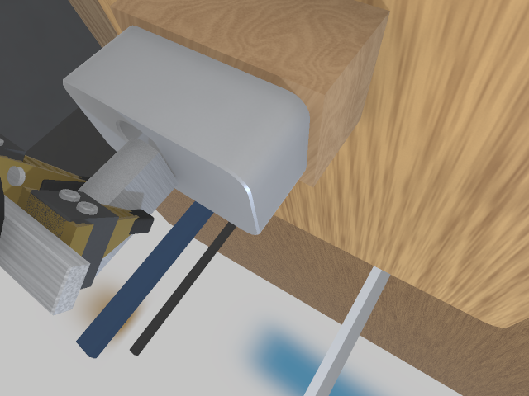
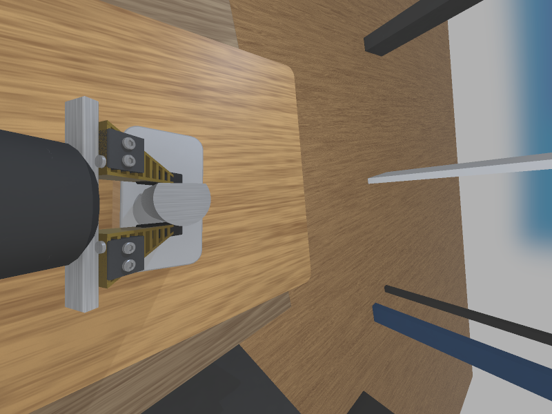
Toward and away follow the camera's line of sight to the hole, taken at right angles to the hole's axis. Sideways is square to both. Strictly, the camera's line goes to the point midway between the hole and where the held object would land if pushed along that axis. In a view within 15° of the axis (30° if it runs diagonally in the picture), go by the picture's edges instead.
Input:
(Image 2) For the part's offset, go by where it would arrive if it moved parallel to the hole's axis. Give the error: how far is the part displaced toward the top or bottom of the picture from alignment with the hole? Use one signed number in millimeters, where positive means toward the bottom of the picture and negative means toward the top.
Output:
-6.6 mm
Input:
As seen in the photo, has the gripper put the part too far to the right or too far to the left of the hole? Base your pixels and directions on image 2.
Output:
It has put it too far to the right.
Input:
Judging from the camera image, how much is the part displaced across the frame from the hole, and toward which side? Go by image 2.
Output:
1.8 mm toward the right
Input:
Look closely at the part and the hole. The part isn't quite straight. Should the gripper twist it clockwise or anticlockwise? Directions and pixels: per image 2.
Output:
clockwise
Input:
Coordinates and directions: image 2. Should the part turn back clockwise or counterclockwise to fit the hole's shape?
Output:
clockwise
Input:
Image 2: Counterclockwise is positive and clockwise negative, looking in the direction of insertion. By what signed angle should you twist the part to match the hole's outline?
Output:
-3°
